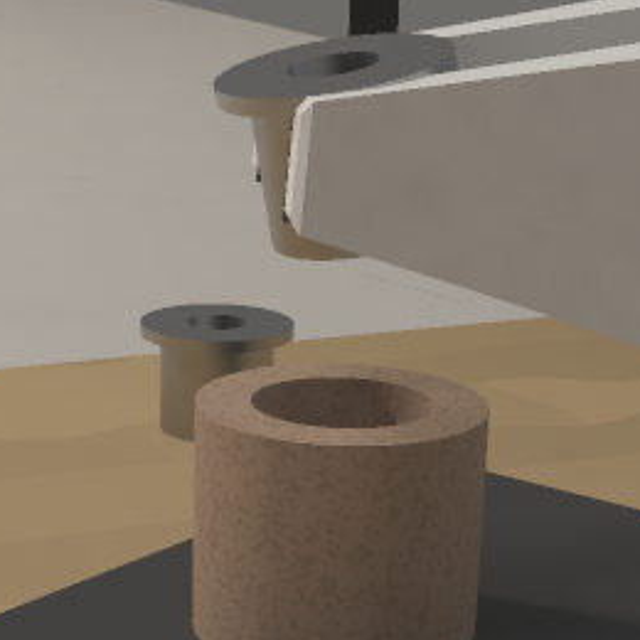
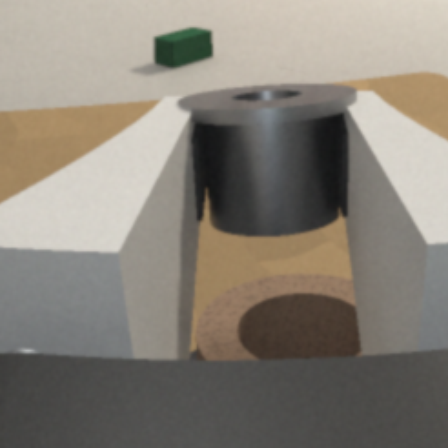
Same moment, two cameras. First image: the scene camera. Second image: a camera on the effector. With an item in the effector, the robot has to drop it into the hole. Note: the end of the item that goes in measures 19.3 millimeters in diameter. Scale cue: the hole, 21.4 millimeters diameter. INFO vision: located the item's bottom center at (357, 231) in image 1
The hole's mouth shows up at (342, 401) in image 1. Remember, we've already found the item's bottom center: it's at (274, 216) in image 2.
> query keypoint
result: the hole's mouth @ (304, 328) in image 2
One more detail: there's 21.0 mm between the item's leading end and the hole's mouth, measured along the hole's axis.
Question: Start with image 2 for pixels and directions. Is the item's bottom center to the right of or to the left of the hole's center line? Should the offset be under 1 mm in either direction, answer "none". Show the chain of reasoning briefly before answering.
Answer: Bottom at (274, 216), hole at (304, 328)
Gap along the axis ≈ 21.0 mm
Pushed straight in, it lands at (274, 329)
Its miss has a component of 29.8 px to the left
Scale that way ≈ 6.3 px/mm
Offset = 29.8 / 6.3 = 4.7 mm
Answer: left
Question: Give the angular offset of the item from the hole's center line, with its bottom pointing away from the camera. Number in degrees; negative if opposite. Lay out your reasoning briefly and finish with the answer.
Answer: Bottom at (274, 216)
10 mm back along its center line: (270, 151)
If it were straight, that would be at (275, 155)
The difference has a component of 5.1 px further from the camera
At about 2.68 px/mm, that's 5.1 / 2.68 = 1.9 mm
Its top leans asin(1.9 / 10) = 11° that way, so its bottom points nearer to the camera
Answer: -11
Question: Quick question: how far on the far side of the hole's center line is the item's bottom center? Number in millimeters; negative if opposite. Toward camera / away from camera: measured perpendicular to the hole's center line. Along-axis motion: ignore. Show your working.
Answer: Image 2: bottom at (274, 216), hole at (304, 328)
Image 1: bottom at (357, 231), hole at (342, 401)
Let g be the gap along the axis, d the offset away from image 2's camera, and s the offset to the right in image 2
s ≈ -4.7 mm
In image 2 it looks 16.7 mm out along the axis: 0.81 g + 0.59 d + 0.01 s = 16.7
In image 1 it looks 1.0 mm across the axis (right is positive): -0.99 d - 0.15 s = 1.0
Solving: g = 20.9 mm, d = -0.3 mm
Answer: -0.3
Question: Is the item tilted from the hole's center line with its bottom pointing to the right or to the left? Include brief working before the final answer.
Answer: Bottom at (274, 216)
10 mm back along its center line: (270, 151)
If it were straight, that would be at (275, 155)
The difference has a component of 4.7 px to the left
At about 6.91 px/mm, that's 4.7 / 6.91 = 0.7 mm
Its top leans asin(0.7 / 10) = 4° that way, so its bottom points to the right
Answer: right
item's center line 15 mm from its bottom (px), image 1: (338, 96)
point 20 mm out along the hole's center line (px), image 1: (348, 231)
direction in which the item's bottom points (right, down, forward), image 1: [0.15, 0.87, 0.47]
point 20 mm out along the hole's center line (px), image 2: (306, 221)
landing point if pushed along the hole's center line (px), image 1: (350, 413)
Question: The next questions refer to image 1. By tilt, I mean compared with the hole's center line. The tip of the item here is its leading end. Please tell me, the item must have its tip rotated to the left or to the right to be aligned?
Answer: To the left.
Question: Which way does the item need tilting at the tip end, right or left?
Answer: Left
